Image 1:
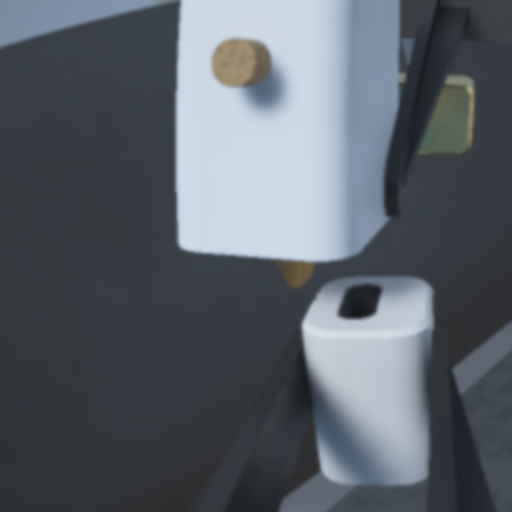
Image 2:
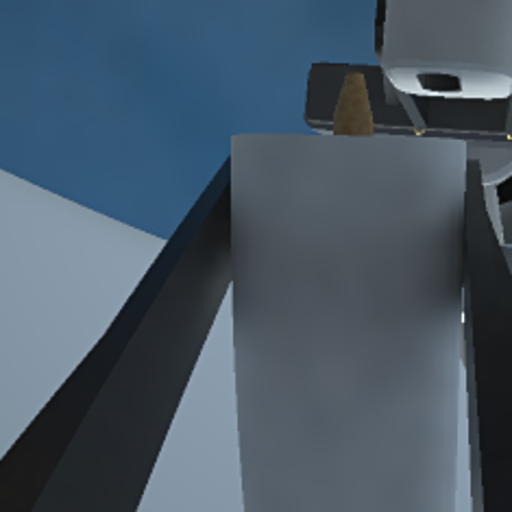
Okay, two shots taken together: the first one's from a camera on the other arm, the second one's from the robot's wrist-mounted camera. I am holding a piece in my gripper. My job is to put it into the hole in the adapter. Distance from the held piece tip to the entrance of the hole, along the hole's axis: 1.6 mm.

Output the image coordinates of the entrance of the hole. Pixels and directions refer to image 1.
[360, 300]
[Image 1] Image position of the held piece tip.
[299, 280]
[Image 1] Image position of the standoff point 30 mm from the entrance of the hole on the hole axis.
[352, 169]
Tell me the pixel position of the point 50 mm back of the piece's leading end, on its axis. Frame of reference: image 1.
[298, 72]
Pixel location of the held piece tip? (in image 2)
[355, 77]
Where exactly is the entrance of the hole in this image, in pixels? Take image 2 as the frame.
[440, 83]
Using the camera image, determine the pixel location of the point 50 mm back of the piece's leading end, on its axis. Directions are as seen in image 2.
[352, 329]
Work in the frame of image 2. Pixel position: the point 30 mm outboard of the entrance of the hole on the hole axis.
[430, 225]
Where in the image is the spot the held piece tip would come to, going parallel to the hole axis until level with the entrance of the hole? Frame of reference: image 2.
[356, 69]
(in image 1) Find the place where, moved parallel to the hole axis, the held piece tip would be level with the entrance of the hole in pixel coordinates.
[300, 286]
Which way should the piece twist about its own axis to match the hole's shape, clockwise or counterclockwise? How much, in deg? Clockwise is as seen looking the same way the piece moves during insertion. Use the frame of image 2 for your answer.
counterclockwise, 7°
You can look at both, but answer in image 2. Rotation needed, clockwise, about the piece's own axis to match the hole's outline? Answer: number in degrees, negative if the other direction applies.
-7
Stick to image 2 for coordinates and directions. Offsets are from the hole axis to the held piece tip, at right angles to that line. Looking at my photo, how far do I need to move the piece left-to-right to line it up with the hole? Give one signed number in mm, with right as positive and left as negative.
+17.4 mm
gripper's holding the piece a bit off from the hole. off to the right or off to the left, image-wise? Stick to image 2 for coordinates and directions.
to the left
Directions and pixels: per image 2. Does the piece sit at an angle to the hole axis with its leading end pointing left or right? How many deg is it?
left, 4°
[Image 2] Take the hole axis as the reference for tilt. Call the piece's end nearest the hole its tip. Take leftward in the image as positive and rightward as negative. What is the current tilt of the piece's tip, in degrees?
4°
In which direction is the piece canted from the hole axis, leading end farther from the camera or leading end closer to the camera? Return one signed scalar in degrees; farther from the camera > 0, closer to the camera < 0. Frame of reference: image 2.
1
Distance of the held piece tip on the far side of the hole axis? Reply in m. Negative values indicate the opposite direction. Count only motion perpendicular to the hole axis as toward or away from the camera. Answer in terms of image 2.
-0.0079
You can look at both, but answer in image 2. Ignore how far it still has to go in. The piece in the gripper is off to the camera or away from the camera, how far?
To the camera, 7.9 mm.
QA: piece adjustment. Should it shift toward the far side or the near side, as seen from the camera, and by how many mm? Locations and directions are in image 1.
Near side, 13.1 mm
